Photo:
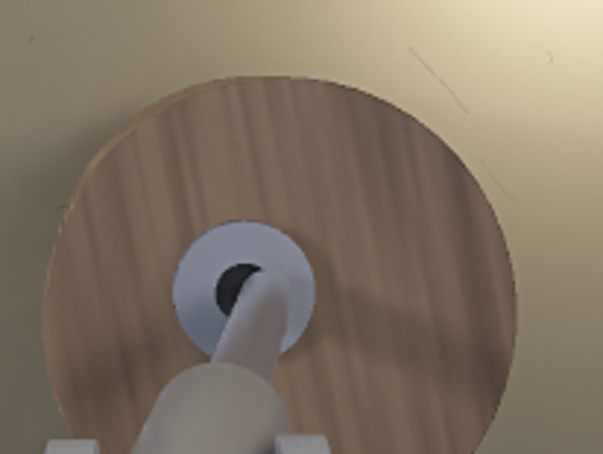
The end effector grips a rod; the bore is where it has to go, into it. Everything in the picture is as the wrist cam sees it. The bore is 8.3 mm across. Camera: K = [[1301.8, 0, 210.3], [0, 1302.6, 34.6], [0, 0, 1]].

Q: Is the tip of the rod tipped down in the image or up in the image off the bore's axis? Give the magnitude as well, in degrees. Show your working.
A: Tip at [268, 295]
30 mm back along its center line: [239, 376]
If it were straight, that would be at [300, 339]
The difference has a component of 37.9 px down in the image
At about 8.78 px/mm, that's 37.9 / 8.78 = 4.3 mm
Its tail end leans asin(4.3 / 30) = 8° that way, so its tip points up in the image
So: 8° up

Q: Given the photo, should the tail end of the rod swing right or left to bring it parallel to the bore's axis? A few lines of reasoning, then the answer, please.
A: Tip at [268, 295]
30 mm back along its center line: [239, 376]
If it were straight, that would be at [300, 339]
The difference has a component of 59.2 px left
At about 8.66 px/mm, that's 59.2 / 8.66 = 6.8 mm
Its tail end leans asin(6.8 / 30) = 13° that way, so its tip points right
So: right

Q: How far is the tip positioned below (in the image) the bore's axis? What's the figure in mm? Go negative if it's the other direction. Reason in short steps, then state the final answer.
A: Tip at [268, 295], bore at [244, 292]
Gap along the axis ≈ 1.7 mm
Pushed straight in, it lands at [266, 293]
Its miss has a component of 0.6 px down in the image
Scale that way ≈ 7.25 px/mm
Offset = 0.6 / 7.25 = 0.1 mm
So: +0.1
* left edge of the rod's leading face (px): [246, 294]
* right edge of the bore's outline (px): [274, 292]
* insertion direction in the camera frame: [-0.08, 0.03, 1.00]
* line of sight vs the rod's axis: 19°
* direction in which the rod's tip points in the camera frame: [0.15, -0.12, 0.98]
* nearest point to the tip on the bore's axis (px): [246, 295]
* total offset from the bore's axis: 3.0 mm
